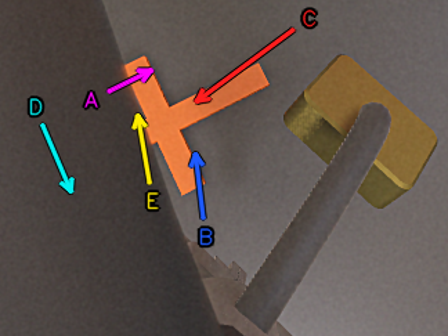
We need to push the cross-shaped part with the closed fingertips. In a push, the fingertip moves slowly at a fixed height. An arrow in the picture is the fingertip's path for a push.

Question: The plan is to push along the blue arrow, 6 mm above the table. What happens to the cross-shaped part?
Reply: It slides, and turns counterclockwise by about 15° (seen from above).
